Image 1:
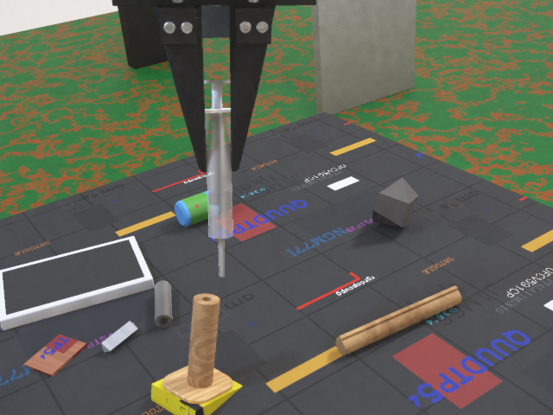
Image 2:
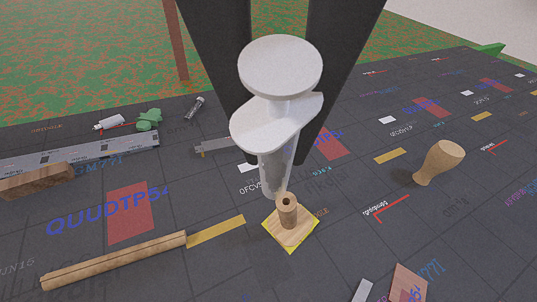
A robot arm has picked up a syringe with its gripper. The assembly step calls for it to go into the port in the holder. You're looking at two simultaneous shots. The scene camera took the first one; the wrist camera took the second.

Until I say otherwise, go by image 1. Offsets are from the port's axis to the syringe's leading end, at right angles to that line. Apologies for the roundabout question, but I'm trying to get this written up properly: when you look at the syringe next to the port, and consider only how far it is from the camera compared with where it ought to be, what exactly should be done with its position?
Move it closer to the camera
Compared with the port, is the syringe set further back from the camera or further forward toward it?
Further back
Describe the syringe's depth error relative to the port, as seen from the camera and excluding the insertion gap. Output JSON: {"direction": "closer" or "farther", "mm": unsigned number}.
{"direction": "farther", "mm": 2}
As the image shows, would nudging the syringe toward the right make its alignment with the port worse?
Yes
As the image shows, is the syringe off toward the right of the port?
Yes
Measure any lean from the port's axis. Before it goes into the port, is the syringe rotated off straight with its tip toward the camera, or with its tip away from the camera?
It's rotated with its tip toward the camera.
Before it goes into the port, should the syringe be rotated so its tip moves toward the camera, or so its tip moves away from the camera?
It should be rotated so its tip moves away from the camera.
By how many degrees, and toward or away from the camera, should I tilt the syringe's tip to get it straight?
6 degrees, away from the camera.
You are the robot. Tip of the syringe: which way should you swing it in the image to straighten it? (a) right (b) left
b
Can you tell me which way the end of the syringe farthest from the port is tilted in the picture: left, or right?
Left
